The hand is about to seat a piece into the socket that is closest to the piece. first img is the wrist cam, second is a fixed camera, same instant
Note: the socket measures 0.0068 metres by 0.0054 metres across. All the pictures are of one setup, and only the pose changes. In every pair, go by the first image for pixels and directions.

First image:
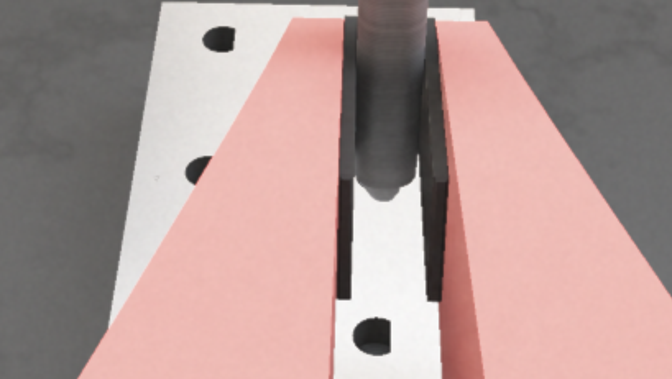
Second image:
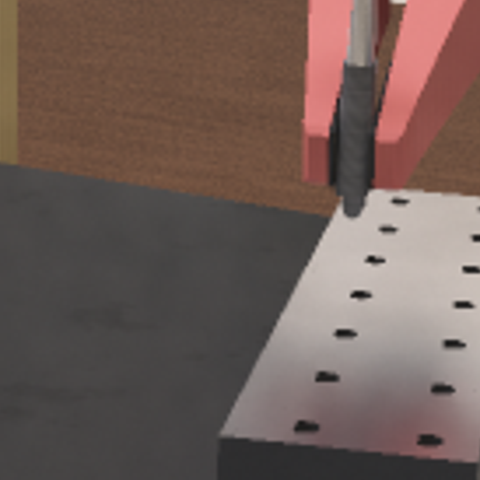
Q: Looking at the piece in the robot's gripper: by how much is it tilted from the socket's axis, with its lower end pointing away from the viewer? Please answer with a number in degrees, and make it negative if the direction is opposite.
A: 0
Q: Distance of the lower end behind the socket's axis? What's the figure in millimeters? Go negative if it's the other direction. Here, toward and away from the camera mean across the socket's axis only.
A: 0.0
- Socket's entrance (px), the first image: (376,336)
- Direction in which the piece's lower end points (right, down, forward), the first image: [-0.01, 0.70, 0.71]

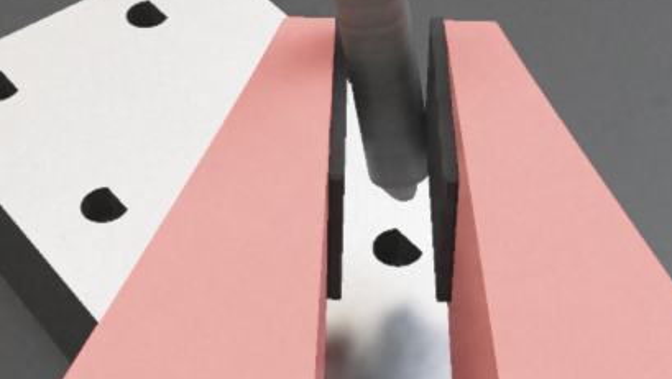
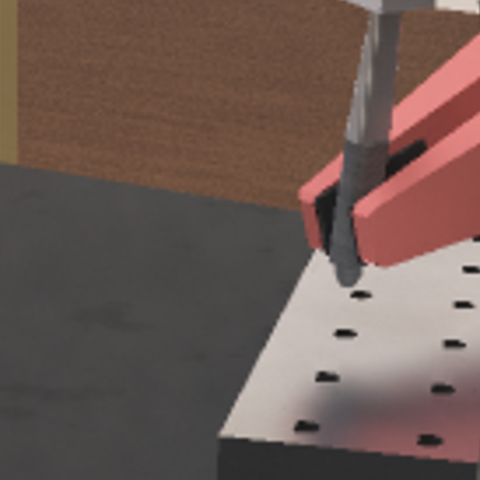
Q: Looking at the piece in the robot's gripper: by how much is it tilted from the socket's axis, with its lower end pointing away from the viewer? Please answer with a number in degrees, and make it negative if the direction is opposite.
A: 0
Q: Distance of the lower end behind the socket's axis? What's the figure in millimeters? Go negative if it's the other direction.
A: -1.1
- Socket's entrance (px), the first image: (398,247)
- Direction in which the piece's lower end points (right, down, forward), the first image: [0.15, 0.70, 0.70]

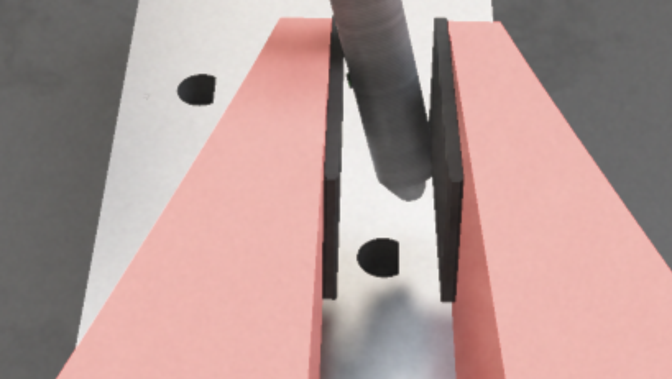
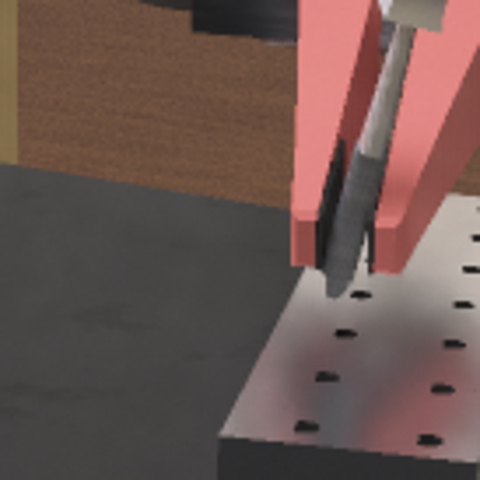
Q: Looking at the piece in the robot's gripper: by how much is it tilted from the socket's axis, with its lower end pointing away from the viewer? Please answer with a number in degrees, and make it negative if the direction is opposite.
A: 0
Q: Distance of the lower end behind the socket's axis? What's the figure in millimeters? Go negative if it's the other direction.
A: 2.5
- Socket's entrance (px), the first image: (383,257)
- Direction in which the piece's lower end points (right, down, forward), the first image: [0.20, 0.70, 0.68]
